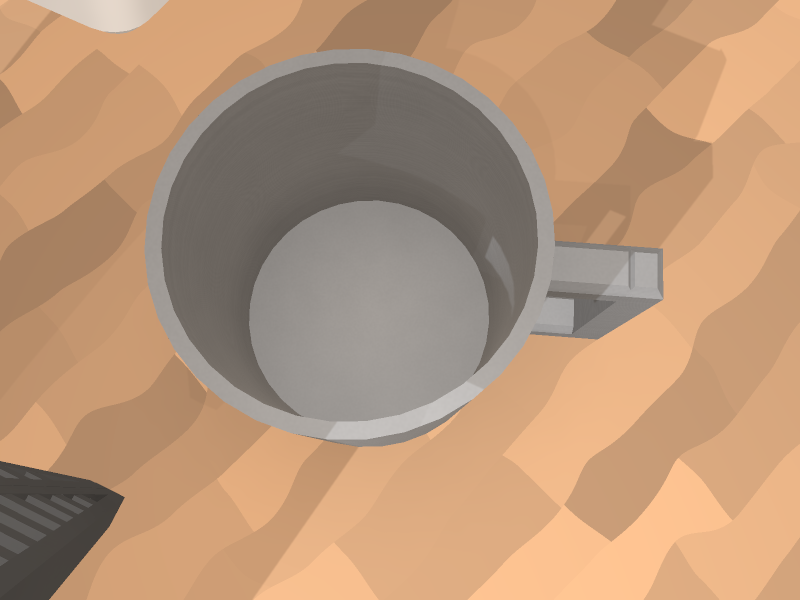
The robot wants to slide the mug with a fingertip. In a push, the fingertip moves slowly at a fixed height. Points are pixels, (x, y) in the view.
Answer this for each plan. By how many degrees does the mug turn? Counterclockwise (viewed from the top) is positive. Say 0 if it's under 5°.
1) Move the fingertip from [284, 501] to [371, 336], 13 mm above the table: 0
